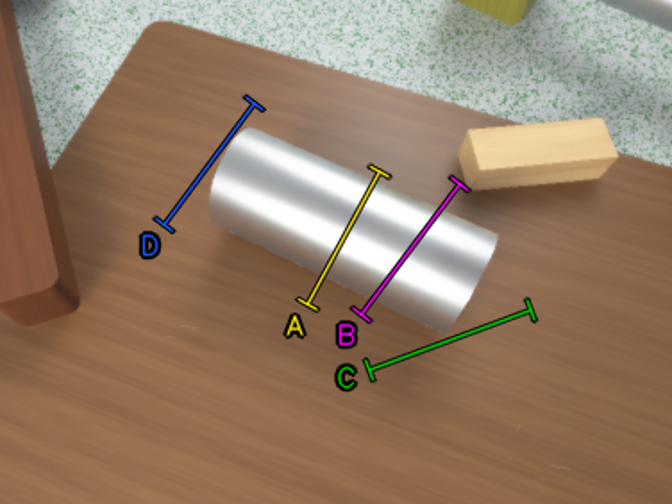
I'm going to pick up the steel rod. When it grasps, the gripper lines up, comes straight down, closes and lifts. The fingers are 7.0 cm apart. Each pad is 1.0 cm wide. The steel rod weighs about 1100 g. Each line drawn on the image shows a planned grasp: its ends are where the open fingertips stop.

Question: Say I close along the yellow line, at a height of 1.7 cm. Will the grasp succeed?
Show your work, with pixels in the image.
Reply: Open fingertips: (307, 304) and (379, 171)
Way in: clear.
The fingers overlap it by 2.5 cm from their tips.
Width at the pads: 4.1 cm
Once gripped, the pads press on it head-on.
Weight: about 1100 g
Center of mass: (347, 229), 0.0 cm horizontally from the middle of where it's gripped
The pads can hold that.
Answer: Yes.
